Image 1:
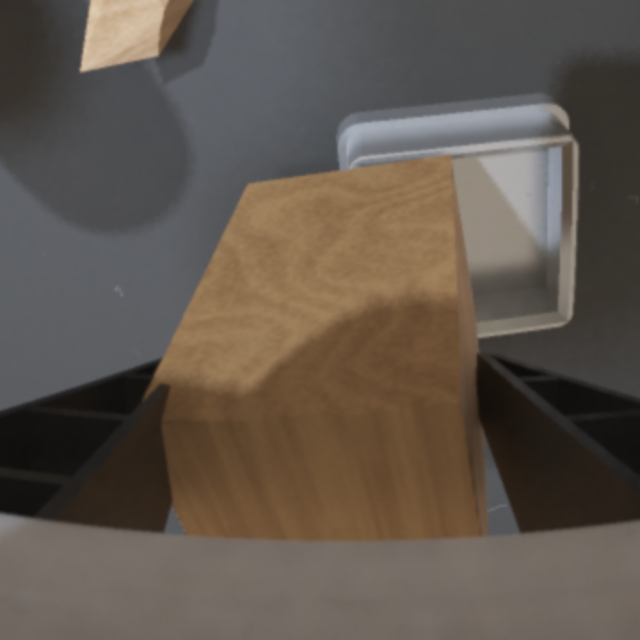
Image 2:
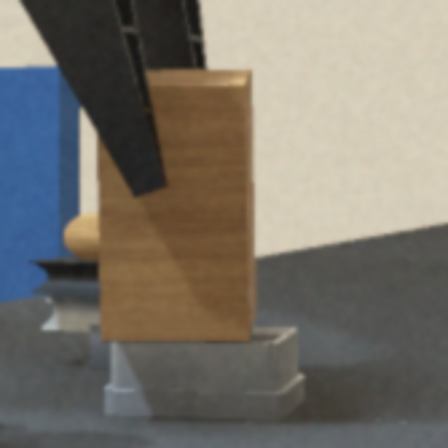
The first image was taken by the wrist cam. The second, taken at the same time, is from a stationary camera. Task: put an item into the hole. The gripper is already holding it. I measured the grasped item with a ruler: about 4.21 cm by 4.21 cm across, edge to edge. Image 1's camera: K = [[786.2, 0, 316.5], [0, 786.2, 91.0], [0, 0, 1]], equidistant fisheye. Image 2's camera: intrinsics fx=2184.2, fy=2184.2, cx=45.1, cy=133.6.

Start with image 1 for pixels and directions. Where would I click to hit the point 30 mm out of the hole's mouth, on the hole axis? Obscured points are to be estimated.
(495, 327)
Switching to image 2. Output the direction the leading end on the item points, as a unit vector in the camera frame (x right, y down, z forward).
[0.03, 0.99, 0.13]
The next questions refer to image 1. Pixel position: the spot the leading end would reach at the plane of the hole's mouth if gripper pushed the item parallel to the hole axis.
(365, 247)
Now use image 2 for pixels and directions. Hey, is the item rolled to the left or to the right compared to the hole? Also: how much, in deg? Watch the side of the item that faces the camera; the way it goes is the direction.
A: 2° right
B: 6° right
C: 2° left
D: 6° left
B
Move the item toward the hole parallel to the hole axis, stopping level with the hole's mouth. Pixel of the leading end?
(181, 340)
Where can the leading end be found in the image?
(181, 325)
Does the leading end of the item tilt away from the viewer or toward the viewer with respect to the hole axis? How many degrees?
away, 7°
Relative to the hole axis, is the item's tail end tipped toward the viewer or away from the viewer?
toward
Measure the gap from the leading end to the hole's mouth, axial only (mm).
4.2 mm
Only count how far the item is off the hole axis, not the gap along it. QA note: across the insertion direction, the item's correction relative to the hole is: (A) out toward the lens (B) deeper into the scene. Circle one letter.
B
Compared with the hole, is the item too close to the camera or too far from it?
Too close
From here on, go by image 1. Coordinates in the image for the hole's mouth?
(469, 249)
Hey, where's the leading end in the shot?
(366, 257)
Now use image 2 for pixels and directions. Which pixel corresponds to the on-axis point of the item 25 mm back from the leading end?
(179, 241)
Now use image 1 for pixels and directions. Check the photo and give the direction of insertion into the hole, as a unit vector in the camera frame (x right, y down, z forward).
[0.01, -0.31, 0.95]
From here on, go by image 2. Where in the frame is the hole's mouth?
(206, 333)
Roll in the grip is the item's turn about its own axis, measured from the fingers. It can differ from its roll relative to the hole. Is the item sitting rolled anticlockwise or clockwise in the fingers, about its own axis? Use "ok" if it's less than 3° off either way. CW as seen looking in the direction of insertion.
anticlockwise
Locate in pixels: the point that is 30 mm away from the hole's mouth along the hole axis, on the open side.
(206, 234)
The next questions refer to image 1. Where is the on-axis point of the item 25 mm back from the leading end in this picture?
(356, 326)
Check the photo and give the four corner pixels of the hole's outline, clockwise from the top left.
(364, 172), (564, 149), (560, 316), (380, 338)
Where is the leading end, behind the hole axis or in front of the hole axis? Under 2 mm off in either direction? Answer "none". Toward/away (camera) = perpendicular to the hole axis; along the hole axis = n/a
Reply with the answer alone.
in front
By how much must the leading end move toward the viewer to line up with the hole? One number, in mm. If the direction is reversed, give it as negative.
-6.4
